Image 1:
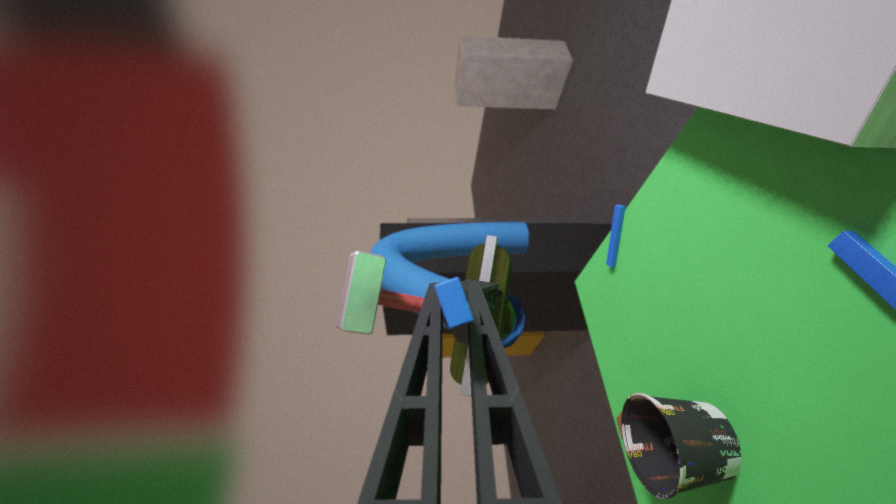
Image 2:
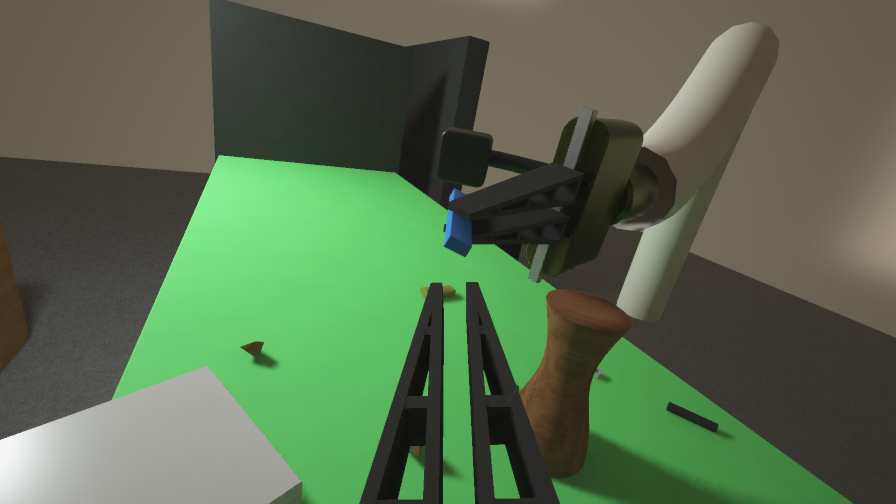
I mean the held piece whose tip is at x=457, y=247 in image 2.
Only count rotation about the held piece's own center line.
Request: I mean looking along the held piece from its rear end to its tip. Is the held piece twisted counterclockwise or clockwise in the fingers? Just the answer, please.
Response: Counterclockwise

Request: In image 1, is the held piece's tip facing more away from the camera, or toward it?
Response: Away
